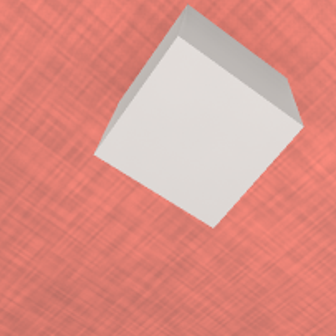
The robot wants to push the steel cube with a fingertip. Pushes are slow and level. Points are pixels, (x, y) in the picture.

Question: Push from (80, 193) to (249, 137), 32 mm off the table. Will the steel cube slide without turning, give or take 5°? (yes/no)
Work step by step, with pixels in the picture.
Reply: In the picture, it goes mostly right.
The center of mass is at (200, 112).
The push's line passes below the center of mass.
Pushing right, below the center of mass, turns it counterclockwise.
Answer: no
